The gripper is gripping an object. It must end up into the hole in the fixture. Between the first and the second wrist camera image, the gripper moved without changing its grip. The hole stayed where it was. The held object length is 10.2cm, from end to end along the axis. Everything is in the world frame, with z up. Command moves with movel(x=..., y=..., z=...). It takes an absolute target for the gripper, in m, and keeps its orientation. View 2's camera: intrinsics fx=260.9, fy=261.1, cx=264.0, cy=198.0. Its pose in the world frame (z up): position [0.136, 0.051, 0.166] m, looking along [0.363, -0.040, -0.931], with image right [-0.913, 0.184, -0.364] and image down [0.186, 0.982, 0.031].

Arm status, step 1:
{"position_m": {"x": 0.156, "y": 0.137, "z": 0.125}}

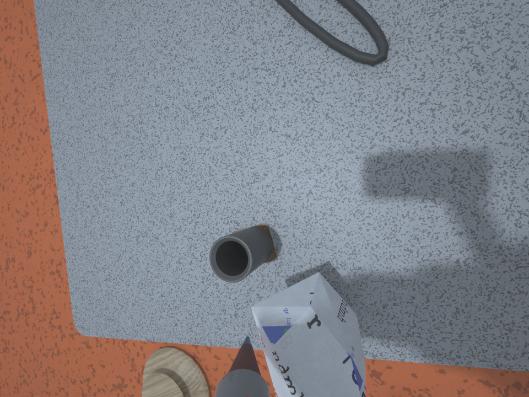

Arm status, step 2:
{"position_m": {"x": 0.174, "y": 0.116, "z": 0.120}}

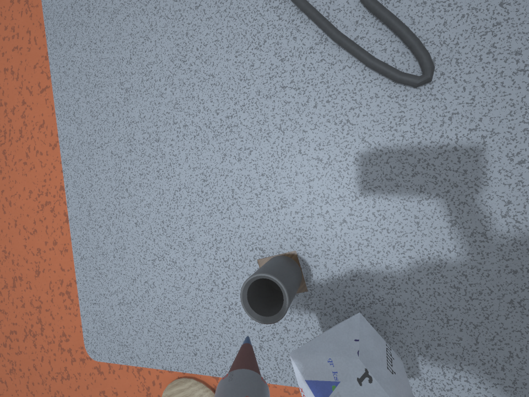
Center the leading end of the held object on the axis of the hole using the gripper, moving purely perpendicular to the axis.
movel(x=0.166, y=0.101, z=0.119)

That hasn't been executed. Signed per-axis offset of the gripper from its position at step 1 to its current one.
{"x": 0.018, "y": -0.021, "z": -0.005}

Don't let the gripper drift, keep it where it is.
movel(x=0.174, y=0.116, z=0.120)
